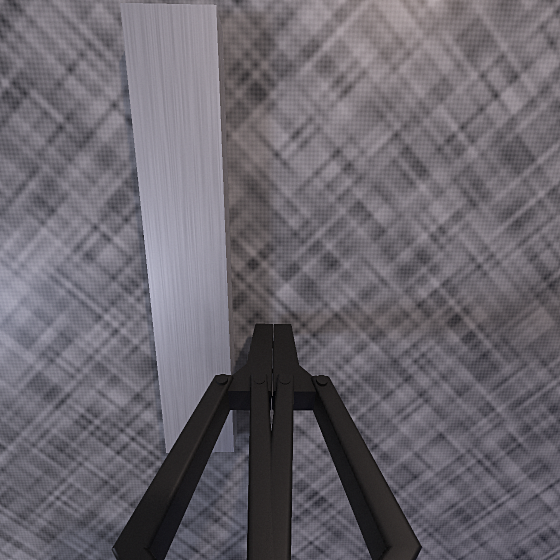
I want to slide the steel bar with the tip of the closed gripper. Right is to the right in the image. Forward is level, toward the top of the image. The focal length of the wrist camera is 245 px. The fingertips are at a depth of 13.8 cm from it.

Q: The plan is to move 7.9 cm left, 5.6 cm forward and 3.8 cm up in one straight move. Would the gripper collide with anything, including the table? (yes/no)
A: yes

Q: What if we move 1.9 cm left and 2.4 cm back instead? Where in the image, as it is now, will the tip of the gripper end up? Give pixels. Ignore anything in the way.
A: (240, 371)
